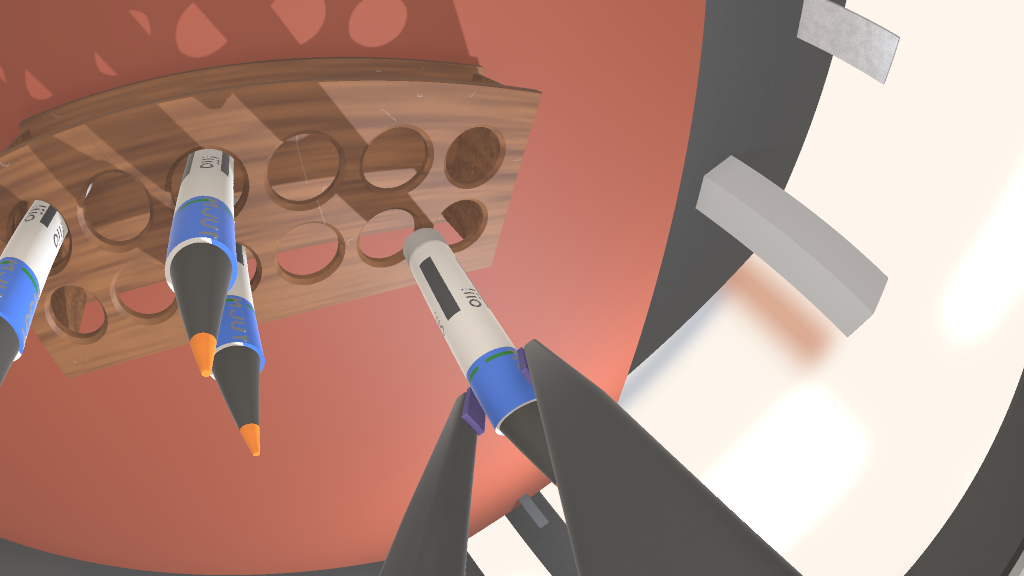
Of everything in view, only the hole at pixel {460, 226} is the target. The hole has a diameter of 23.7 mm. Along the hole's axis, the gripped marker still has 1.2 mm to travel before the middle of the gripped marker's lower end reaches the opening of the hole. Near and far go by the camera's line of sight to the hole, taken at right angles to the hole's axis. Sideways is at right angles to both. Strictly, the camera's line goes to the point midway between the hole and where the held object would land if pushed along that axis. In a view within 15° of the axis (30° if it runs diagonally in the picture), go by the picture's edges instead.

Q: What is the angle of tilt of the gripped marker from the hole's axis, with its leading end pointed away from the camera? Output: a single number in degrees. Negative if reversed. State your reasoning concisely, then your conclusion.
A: If it were straight, the gripped marker would be seen about 45° from end-on
It's seen about 39° from end-on
Its tail end leans 45 - 39 = 6° nearer to the camera, so its leading end points further from the camera
So: 6
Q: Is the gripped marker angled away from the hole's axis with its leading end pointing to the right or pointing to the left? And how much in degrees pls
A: 5° right
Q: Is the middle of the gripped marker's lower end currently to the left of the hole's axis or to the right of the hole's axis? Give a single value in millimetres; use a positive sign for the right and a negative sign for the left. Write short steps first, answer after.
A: Leading end at (422, 244), hole at (460, 226)
Gap along the axis ≈ 1.2 mm
Pushed straight in, it lands at (421, 243)
Its miss has a component of 40.7 px to the left
Scale that way ≈ 2.47 px/mm
Offset = 40.7 / 2.47 = 16.5 mm
So: -16.5
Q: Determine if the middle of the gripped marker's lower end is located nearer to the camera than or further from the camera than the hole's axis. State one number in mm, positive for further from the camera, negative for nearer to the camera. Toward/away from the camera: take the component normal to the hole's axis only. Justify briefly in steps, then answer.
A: Leading end at (422, 244), hole at (460, 226)
Gap along the axis ≈ 1.2 mm
Pushed straight in, it lands at (421, 243)
Its miss has a component of 12.9 px nearer to the camera
Scale that way ≈ 1.73 px/mm
Offset = 12.9 / 1.73 = 7.5 mm
So: -7.5
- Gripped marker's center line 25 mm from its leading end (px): (444, 284)
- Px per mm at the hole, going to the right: 2.4
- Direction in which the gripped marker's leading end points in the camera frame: [-0.47, -0.63, 0.62]
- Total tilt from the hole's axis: 8°
